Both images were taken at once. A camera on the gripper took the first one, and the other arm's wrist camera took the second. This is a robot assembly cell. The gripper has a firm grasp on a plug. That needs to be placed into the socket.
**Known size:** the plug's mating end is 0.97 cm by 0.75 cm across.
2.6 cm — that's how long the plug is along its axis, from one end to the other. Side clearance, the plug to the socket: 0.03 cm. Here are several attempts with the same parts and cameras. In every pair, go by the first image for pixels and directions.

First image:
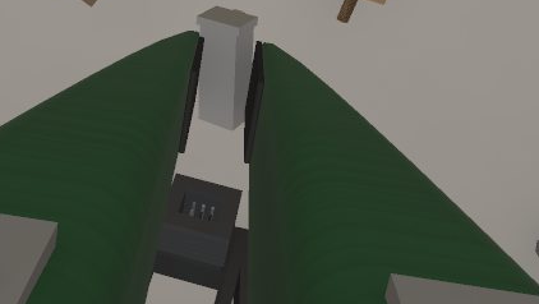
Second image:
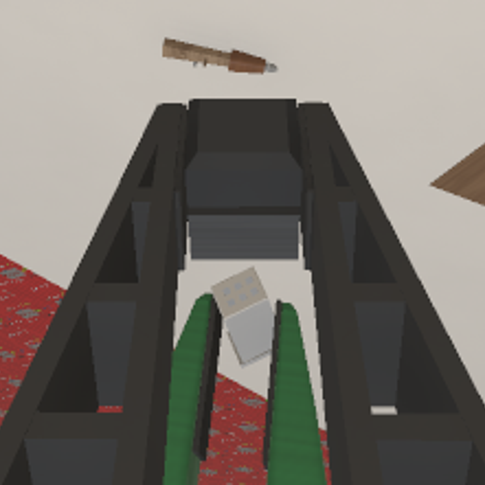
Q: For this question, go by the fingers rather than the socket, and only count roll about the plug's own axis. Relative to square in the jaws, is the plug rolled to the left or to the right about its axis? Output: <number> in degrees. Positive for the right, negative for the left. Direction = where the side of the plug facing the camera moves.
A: -30
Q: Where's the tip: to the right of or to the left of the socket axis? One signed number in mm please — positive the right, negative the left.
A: 2
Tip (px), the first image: (223, 118)
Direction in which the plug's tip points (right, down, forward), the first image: [-0.03, 0.92, 0.38]

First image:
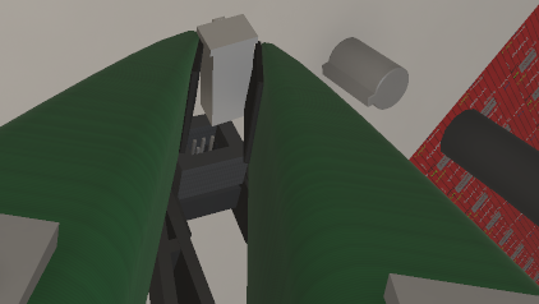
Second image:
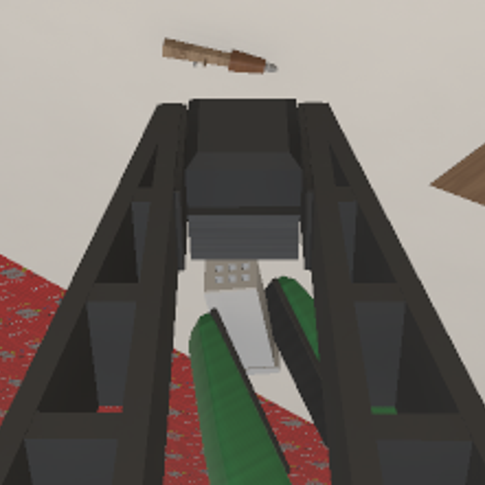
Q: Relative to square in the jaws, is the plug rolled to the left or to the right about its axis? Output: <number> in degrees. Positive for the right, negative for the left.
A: 29
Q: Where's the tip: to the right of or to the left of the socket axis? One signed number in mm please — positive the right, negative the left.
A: 3
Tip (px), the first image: (224, 110)
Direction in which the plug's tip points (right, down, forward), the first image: [-0.03, 0.74, 0.67]

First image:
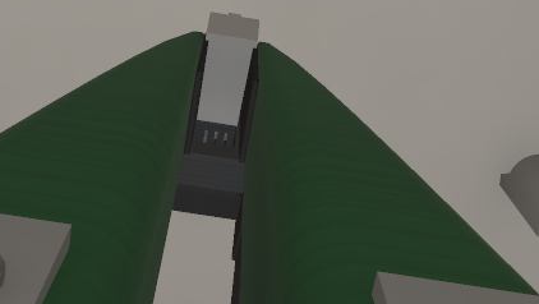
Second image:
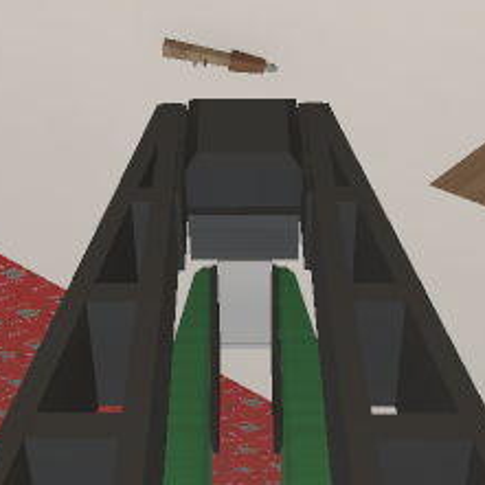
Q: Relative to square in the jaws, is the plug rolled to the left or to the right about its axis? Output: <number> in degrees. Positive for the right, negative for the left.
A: 0
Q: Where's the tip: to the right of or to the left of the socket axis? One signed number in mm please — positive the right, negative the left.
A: 0
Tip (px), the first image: (218, 112)
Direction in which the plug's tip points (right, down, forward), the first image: [-0.14, 0.80, 0.58]

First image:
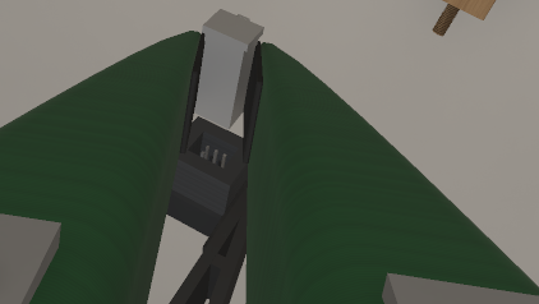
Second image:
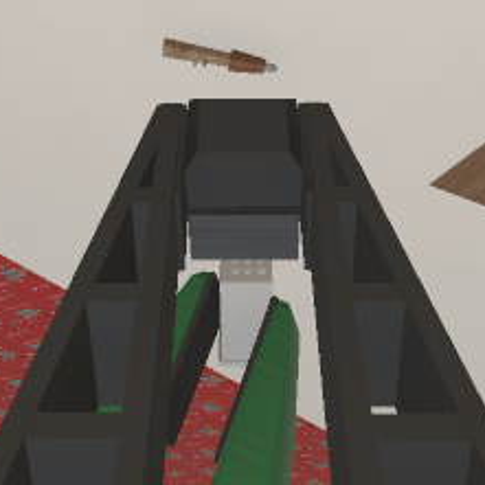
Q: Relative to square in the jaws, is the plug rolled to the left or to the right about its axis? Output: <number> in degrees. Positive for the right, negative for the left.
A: -24
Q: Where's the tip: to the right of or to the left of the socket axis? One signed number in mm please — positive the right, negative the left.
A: 0
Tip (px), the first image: (218, 113)
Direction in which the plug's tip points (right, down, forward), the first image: [-0.14, 0.80, 0.58]
